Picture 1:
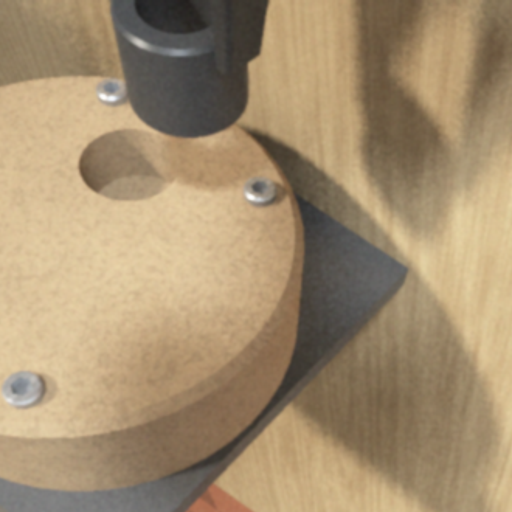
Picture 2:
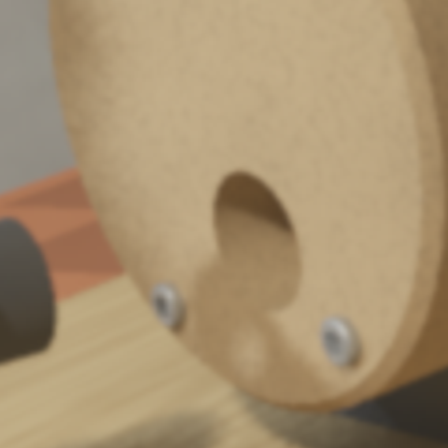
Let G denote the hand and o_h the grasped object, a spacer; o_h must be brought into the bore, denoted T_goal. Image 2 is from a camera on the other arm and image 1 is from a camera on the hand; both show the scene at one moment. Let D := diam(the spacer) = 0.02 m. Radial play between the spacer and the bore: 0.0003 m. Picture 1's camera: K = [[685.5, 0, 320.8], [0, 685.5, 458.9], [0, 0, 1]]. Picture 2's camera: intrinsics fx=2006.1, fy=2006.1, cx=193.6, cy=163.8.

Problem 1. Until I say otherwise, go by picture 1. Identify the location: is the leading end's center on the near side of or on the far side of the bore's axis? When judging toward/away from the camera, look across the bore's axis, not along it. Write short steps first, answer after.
Picture 1: leading end at [188, 92], bore at [129, 164]
Picture 2: leading end at [22, 285], bore at [255, 241]
Let g be the gap along the axis, d the offset away from picture 1's camera, and s the offset to the right in picture 1
s ≈ 12.8 mm
In picture 1 it looks 9.7 mm out along the axis: 0.74 g + 0.67 d - 0.04 s = 9.7
In picture 2 it looks 33.0 mm out along the axis: 0.84 g - 0.3 d + 0.44 s = 33.0
Solving: g = 27.3 mm, d = -14.9 mm
So: Near side

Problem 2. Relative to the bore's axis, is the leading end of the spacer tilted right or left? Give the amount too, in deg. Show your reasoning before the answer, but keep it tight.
Leading end at [188, 92]
10 mm back along its center line: [182, 36]
If it were straight, that would be at [183, 33]
The difference has a component of 1.0 px left
At about 6.55 px/mm, that's 1.0 / 6.55 = 0.2 mm
Its rear end leans asin(0.2 / 10) = 1° that way, so its leading end points right
So: 1° right

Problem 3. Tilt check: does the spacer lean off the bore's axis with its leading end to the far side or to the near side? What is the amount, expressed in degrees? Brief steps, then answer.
If it were straight, the spacer would be seen about 53° from end-on
It's seen about 49° from end-on
Its rear end leans 53 - 49 = 4° to the near side, so its leading end points to the far side
So: 4° to the far side
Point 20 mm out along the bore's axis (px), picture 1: [110, 75]
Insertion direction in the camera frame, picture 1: [-0.08, 0.41, 0.91]
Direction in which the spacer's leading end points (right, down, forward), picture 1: [-0.08, 0.36, 0.93]
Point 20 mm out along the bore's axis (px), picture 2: [137, 283]
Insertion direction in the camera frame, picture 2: [0.81, -0.26, 0.52]
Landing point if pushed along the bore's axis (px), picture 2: [179, 232]
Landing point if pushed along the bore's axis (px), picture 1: [201, 212]

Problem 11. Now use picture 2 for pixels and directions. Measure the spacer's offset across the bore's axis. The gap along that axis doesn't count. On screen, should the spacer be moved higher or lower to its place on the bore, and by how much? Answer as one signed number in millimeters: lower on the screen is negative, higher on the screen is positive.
-4.9 mm

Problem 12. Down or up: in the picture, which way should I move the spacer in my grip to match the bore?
down
